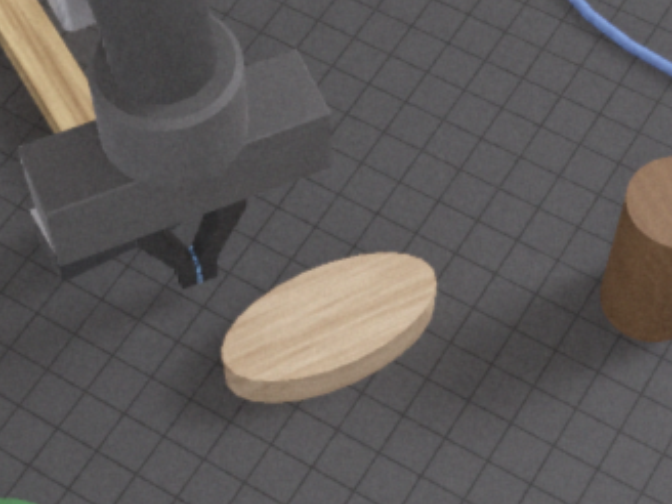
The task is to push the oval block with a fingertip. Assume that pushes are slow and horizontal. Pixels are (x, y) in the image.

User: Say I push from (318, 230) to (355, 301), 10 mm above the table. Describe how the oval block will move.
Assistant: It slides, and turns clockwise by about 15° (seen from above).
